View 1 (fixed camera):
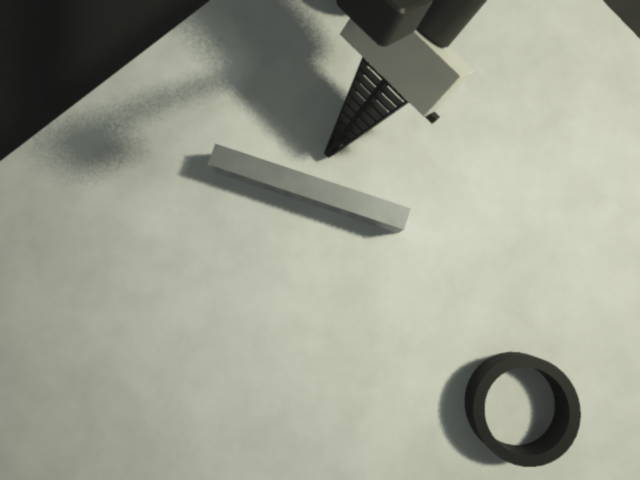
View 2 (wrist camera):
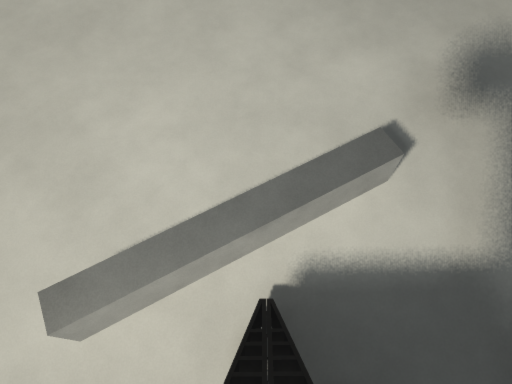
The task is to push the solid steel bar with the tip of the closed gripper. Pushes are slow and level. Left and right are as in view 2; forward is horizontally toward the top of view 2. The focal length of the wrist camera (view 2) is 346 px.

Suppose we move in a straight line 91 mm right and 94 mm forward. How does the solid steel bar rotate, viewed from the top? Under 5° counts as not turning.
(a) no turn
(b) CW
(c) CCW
a

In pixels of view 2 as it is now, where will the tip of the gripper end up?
[410, 152]
